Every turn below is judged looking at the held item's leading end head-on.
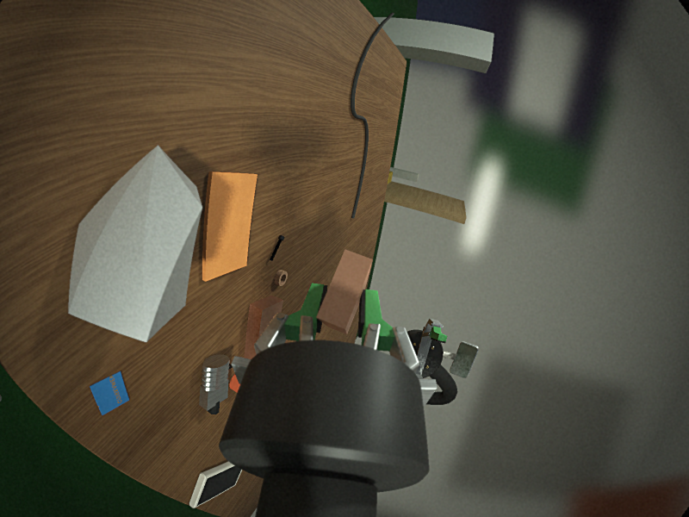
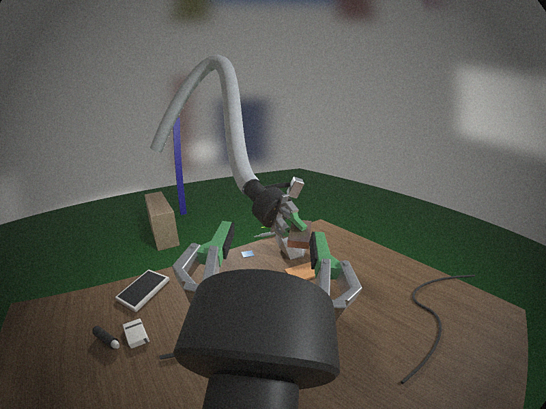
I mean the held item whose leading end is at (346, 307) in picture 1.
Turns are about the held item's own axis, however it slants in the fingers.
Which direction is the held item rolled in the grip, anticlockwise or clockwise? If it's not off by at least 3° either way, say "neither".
Anticlockwise
